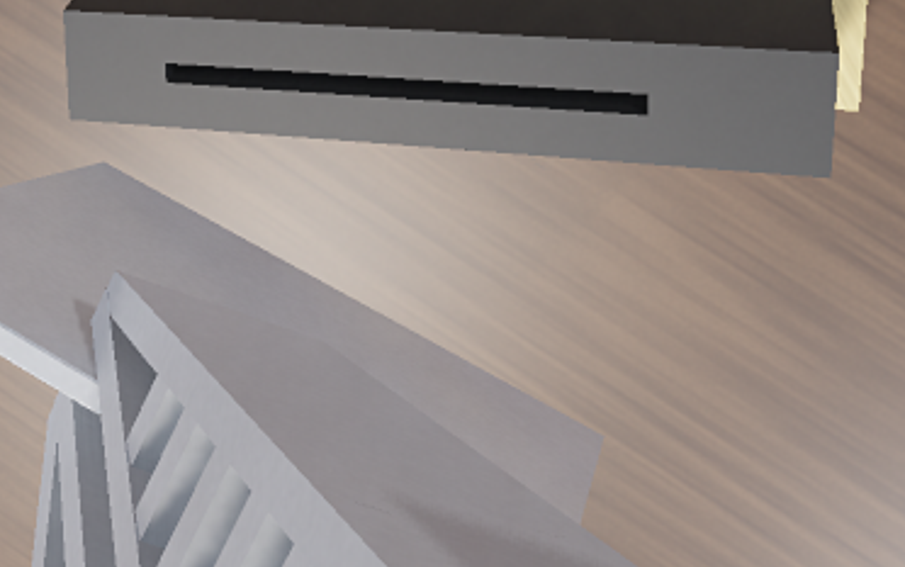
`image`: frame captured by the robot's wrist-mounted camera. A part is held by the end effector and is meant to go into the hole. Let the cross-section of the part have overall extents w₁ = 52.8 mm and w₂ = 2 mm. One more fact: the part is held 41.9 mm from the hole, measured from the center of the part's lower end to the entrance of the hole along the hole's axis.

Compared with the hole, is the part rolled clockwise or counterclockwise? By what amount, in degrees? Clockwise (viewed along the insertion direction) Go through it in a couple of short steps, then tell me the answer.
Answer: Across its leading end, its midline runs from (102, 171) to (596, 443)
Matched to the hole, that would run from (77, 270) to (626, 333)
So it's rolled about 23° clockwise
Final answer: Clockwise, 23°
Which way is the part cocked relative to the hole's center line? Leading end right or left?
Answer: Right
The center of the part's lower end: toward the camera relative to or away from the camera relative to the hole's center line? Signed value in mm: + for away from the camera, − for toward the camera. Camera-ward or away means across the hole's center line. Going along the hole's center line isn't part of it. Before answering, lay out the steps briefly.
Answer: Leading end at (336, 300), hole at (395, 88)
Gap along the axis ≈ 41.9 mm
Pushed straight in, it lands at (395, 127)
Its miss has a component of 37.4 px away from the camera
Scale that way ≈ 7.94 px/mm
Offset = 37.4 / 7.94 = 4.7 mm
Final answer: +4.7
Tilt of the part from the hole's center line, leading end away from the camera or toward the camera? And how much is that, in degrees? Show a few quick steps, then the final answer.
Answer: Leading end at (336, 300)
10 mm back along its center line: (317, 314)
If it were straight, that would be at (319, 351)
The difference has a component of 30.4 px toward the camera
At about 9.32 px/mm, that's 30.4 / 9.32 = 3.3 mm
Its rear end leans asin(3.3 / 10) = 19° that way, so its leading end points away from the camera
Final answer: Away, 19°
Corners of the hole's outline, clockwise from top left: (165, 63), (648, 94), (647, 115), (166, 82)
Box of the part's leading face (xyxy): [98, 162, 601, 453]
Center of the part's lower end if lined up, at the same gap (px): (336, 255)
